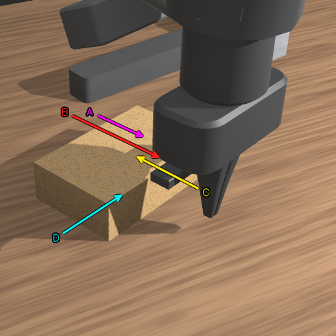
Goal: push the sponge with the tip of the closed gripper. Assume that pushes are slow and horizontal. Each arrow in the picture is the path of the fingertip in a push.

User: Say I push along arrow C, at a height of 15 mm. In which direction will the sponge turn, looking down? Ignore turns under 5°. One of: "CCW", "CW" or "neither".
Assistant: CCW
